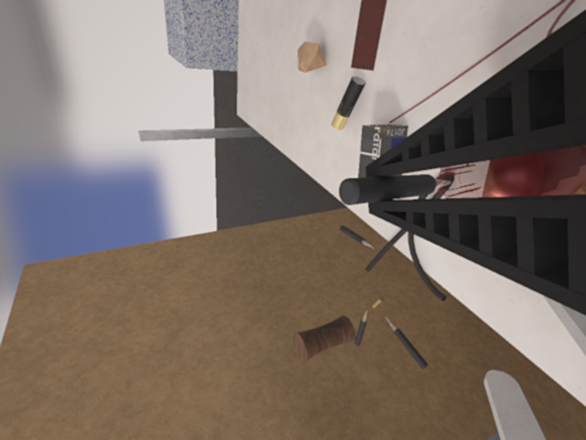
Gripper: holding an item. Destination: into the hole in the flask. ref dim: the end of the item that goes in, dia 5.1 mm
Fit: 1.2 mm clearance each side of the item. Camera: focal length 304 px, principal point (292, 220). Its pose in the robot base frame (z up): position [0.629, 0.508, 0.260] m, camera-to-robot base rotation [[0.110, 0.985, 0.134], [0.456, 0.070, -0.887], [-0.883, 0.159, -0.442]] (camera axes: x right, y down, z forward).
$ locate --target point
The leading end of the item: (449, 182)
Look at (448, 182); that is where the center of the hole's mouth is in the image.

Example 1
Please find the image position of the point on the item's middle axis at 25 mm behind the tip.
(420, 185)
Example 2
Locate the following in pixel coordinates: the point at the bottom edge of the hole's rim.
(449, 190)
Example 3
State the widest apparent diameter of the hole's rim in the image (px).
16
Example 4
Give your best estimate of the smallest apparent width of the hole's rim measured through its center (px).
15
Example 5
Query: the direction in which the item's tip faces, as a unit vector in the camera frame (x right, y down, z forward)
[0.78, -0.12, 0.61]
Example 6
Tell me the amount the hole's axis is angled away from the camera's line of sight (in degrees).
32
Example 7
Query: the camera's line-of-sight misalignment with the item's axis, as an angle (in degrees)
25
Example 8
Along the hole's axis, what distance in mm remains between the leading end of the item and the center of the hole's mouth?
9 mm
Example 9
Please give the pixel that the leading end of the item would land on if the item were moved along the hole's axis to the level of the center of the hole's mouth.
(460, 180)
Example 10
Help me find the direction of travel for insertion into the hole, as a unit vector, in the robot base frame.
[-0.02, -0.08, -1.00]
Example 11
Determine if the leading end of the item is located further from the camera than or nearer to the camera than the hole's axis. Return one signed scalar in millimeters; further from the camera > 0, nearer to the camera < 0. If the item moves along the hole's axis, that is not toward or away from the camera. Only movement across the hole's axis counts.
-6
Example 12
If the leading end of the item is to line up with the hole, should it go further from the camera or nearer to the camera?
further
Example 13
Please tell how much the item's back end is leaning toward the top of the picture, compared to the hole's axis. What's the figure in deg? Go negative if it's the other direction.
3
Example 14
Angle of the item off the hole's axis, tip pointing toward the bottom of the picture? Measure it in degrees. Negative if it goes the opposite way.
3
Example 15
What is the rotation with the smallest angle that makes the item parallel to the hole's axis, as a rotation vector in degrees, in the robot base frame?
[7, 4, 0]
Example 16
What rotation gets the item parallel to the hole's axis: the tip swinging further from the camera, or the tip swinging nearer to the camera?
nearer
